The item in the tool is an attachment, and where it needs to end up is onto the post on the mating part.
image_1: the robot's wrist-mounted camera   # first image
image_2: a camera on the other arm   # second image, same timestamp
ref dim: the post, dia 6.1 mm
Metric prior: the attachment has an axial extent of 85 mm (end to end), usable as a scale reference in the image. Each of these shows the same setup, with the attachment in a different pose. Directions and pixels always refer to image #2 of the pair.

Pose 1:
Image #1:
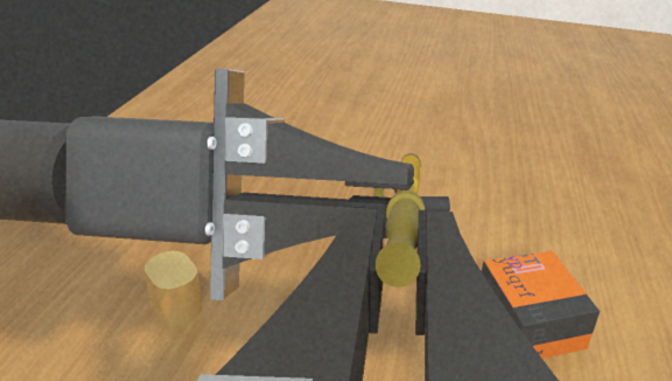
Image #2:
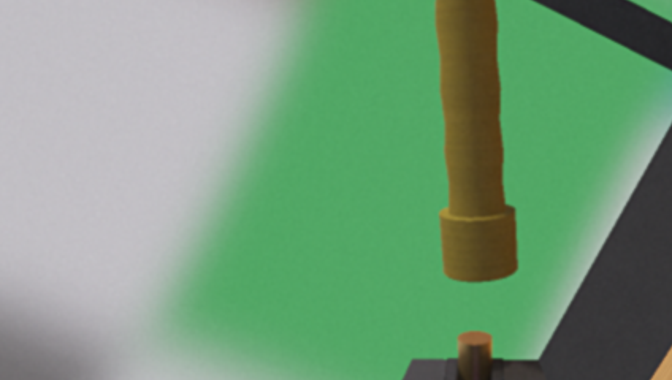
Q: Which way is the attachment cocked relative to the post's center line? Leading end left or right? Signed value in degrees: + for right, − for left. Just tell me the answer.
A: 3
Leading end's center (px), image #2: (480, 270)
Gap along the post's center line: 12 mm

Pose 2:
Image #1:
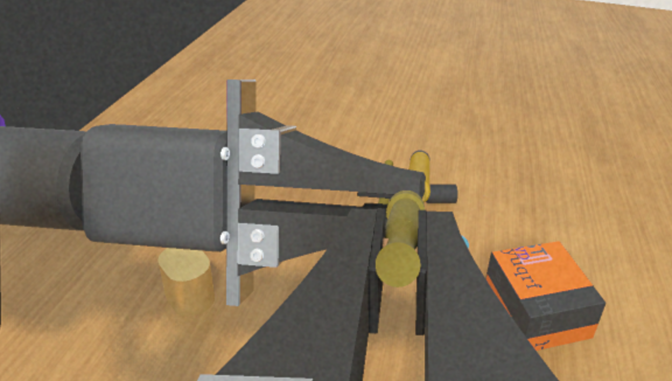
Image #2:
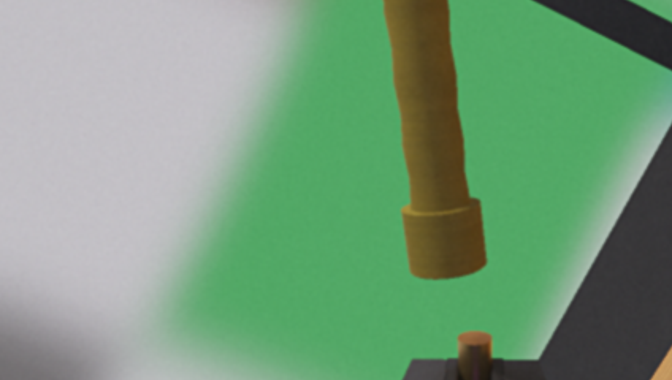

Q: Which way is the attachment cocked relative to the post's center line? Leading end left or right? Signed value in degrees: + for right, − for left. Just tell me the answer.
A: 6
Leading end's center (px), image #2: (448, 267)
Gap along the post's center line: 14 mm

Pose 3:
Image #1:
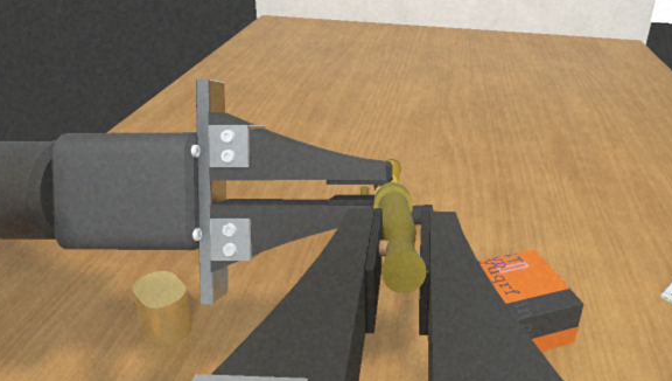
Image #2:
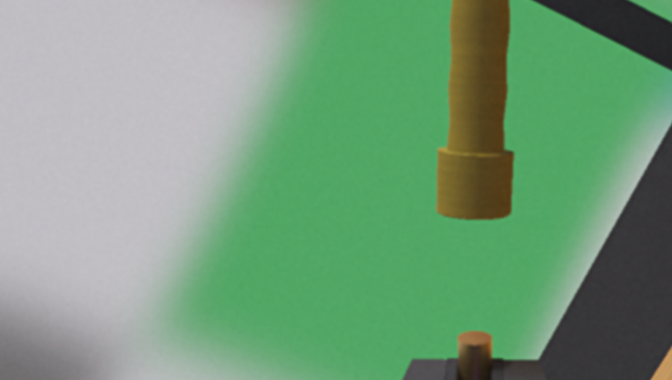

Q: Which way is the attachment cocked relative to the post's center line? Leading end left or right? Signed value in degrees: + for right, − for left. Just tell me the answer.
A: -2
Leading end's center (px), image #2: (473, 212)
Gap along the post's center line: 21 mm

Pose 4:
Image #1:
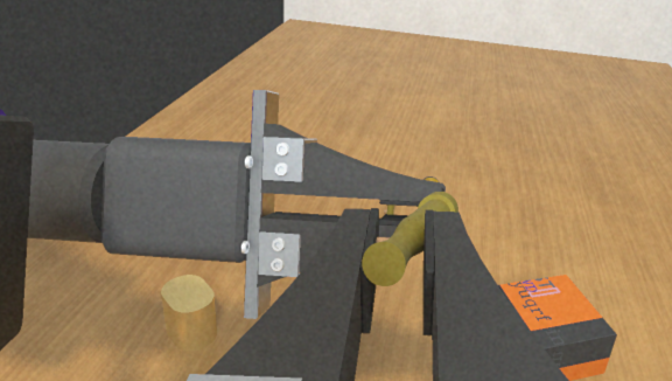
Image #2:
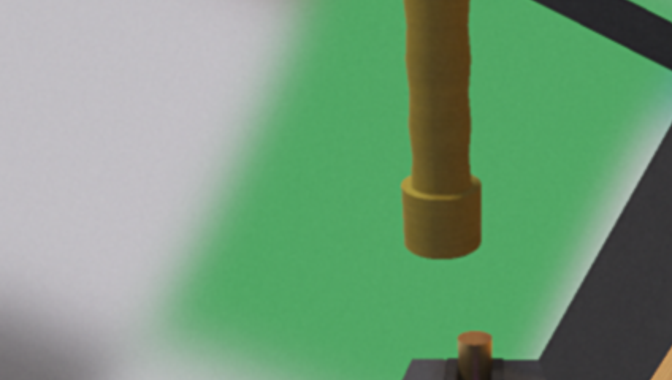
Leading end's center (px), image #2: (443, 243)
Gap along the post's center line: 17 mm

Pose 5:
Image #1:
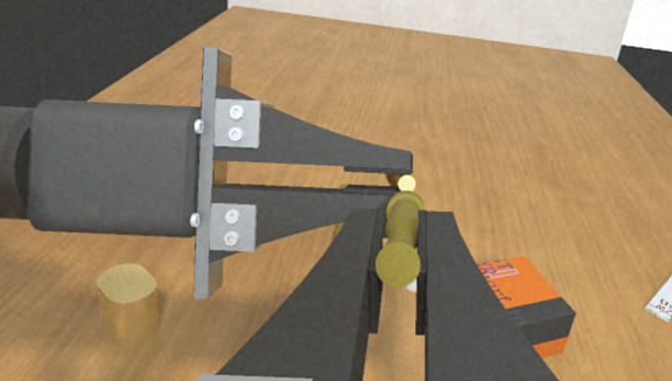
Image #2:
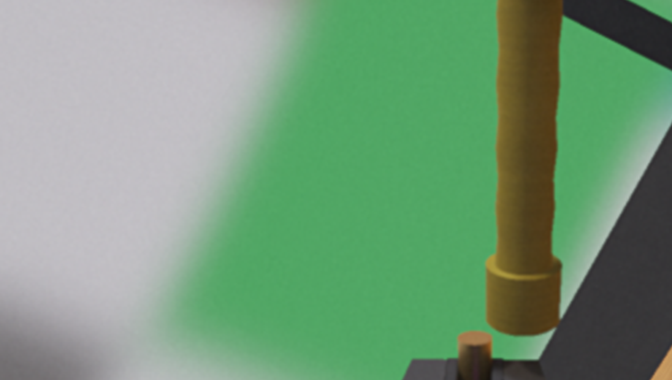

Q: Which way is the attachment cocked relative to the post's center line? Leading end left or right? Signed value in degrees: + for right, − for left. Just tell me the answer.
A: 0
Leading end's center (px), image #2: (522, 319)
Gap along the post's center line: 3 mm

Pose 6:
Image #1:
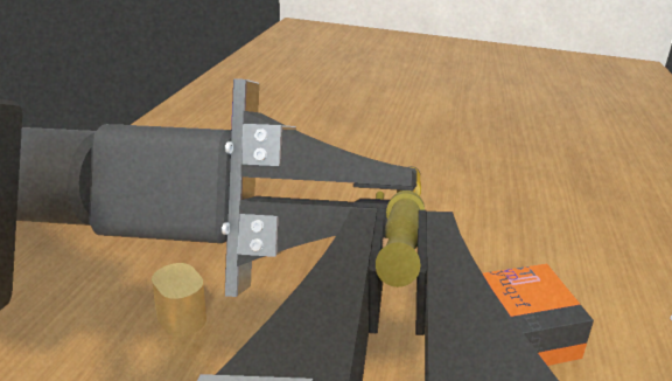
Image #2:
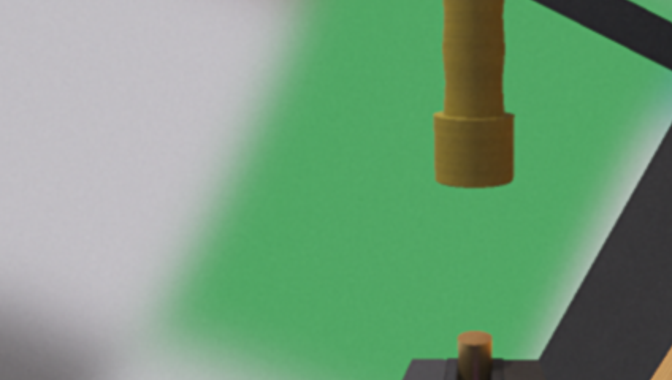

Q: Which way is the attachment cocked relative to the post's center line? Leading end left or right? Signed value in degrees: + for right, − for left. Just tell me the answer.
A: 0
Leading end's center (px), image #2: (474, 180)
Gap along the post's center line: 28 mm
